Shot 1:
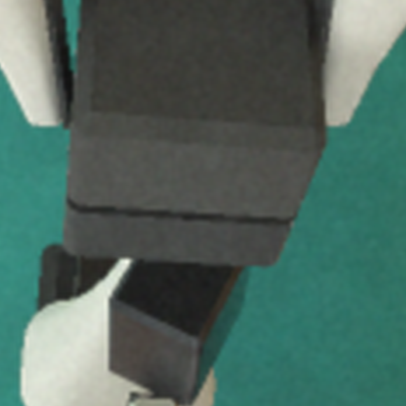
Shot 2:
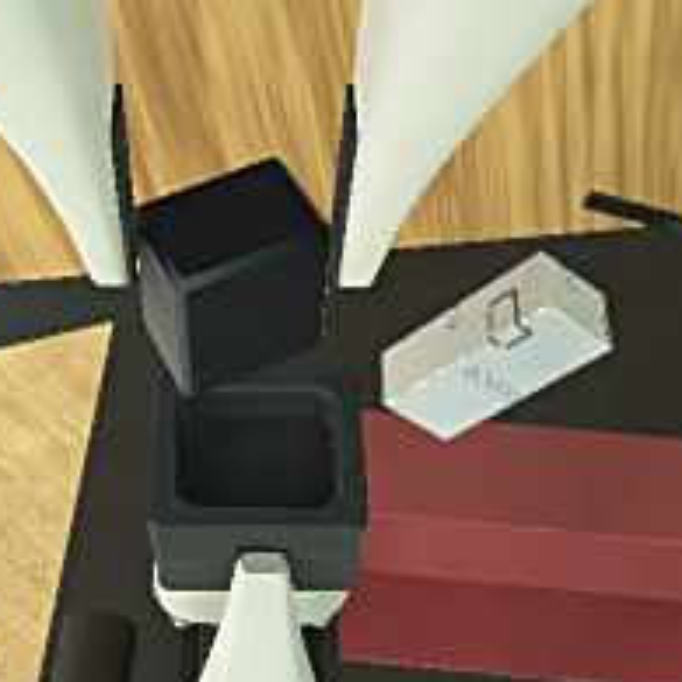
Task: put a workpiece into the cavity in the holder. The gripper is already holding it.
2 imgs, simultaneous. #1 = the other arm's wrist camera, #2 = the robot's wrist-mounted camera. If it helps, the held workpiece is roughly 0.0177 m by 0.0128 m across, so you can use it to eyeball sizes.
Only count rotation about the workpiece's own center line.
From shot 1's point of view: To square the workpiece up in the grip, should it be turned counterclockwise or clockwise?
counterclockwise
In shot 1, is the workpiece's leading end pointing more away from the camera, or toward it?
toward
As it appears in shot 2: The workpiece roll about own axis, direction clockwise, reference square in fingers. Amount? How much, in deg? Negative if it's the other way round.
-26.2
